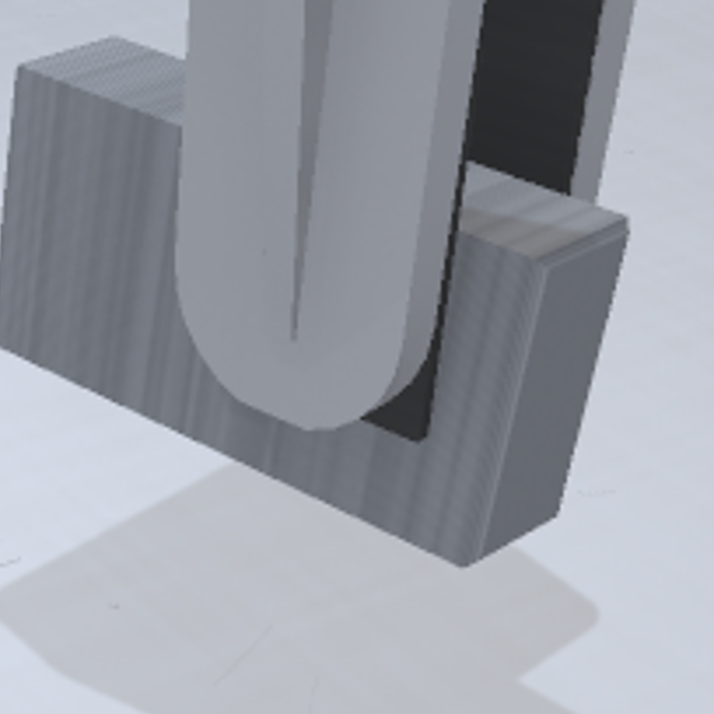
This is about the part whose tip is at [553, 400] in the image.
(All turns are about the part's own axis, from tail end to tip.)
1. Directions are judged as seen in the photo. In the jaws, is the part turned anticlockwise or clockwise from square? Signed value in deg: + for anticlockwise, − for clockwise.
-4.7
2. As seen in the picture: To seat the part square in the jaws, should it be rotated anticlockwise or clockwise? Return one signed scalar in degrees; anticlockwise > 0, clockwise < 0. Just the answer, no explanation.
4.7
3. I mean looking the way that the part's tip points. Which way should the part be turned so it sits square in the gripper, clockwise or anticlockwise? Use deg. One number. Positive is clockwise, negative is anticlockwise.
4.7
